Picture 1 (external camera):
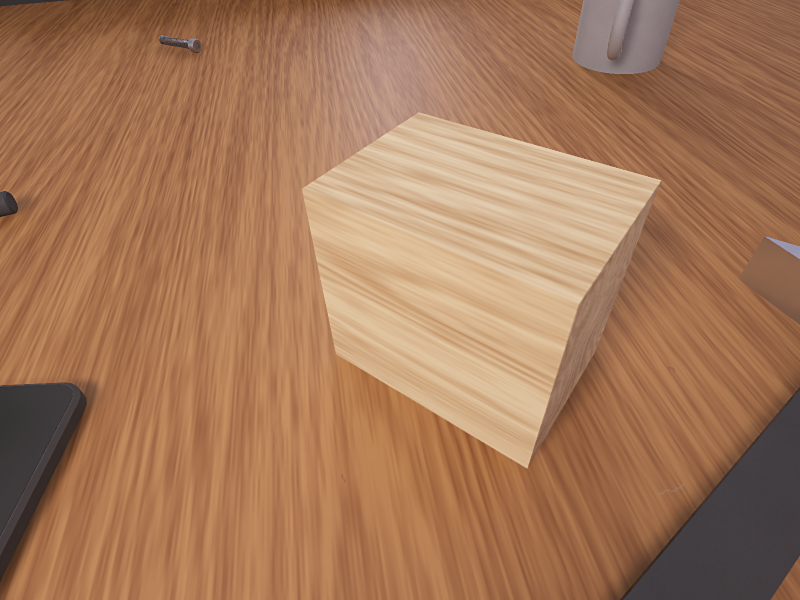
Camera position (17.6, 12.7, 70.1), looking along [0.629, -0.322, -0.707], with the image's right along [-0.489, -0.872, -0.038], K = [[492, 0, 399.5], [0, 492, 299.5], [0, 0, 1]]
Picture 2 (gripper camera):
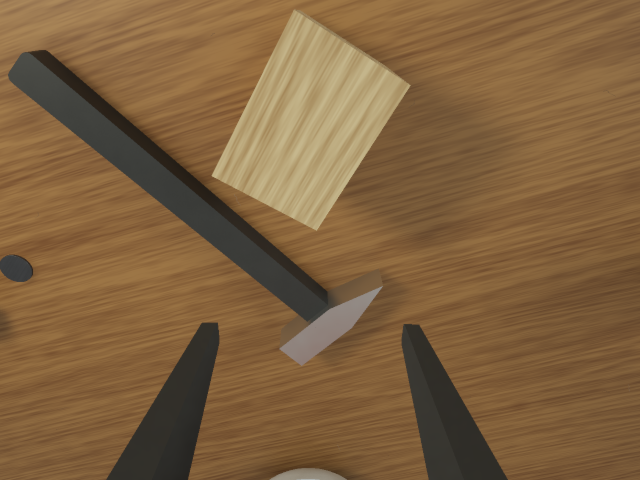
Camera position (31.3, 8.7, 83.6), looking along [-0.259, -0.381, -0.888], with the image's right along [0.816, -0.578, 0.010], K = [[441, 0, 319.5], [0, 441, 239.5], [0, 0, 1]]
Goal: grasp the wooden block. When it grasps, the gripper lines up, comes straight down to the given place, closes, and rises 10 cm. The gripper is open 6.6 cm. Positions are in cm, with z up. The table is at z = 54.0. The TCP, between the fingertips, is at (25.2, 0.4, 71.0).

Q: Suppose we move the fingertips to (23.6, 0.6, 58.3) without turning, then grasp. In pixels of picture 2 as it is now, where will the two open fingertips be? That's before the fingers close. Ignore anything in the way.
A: (236, 209) and (342, 210)

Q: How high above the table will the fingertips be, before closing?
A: 4.3 cm

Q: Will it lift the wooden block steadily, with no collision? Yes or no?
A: No
